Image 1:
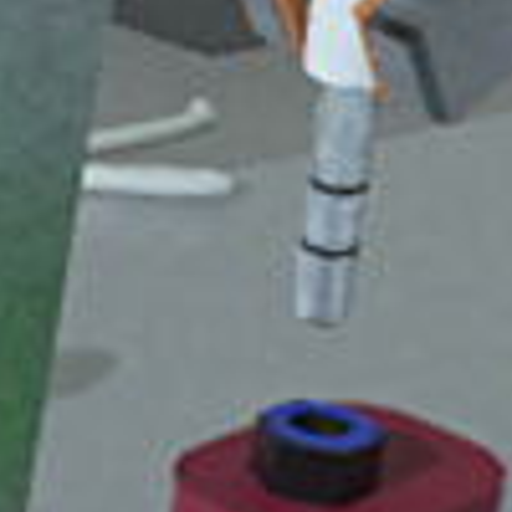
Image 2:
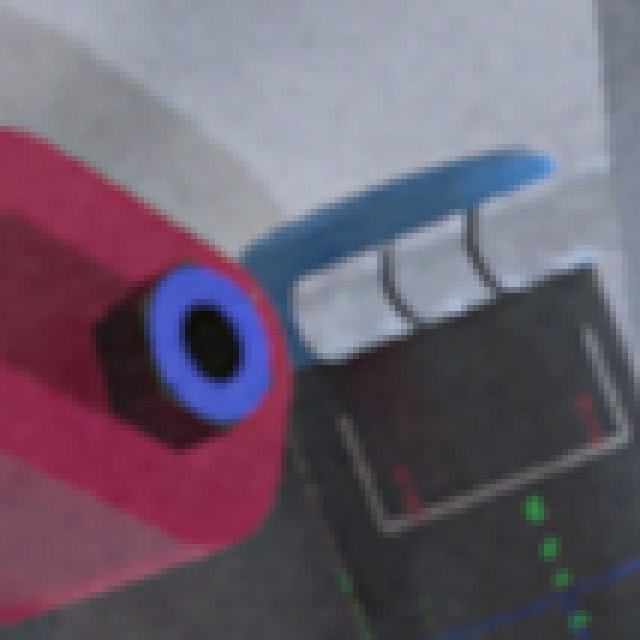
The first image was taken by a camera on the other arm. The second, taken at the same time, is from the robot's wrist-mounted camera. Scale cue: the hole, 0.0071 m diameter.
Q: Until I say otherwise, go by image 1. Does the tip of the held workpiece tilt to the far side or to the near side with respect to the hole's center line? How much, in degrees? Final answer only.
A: Far side, 8 degrees

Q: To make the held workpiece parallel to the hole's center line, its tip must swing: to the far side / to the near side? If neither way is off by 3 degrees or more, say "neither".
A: Near side

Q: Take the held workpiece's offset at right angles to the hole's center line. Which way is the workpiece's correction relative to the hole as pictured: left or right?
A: Right

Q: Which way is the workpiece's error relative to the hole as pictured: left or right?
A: Left

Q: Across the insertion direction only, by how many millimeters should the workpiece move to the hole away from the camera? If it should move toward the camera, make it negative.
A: -1 mm

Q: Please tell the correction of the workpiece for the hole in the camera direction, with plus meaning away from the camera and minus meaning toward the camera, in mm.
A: -1 mm
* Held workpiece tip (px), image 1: (319, 315)
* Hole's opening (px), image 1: (320, 424)
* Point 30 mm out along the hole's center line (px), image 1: (359, 170)
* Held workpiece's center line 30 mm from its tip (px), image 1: (354, 67)
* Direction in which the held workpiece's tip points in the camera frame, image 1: [-0.03, 0.85, 0.52]
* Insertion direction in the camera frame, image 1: [-0.07, 0.92, 0.39]
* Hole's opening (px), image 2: (212, 342)
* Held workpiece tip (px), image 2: (311, 322)
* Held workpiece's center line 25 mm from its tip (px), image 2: (587, 211)
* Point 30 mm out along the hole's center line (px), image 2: (485, 219)
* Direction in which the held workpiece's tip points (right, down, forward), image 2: [-0.89, 0.34, 0.32]
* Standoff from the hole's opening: 12 mm
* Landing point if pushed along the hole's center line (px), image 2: (206, 368)
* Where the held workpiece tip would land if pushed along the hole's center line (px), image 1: (304, 416)

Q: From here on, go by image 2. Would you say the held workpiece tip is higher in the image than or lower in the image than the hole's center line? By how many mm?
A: Lower, 2 mm
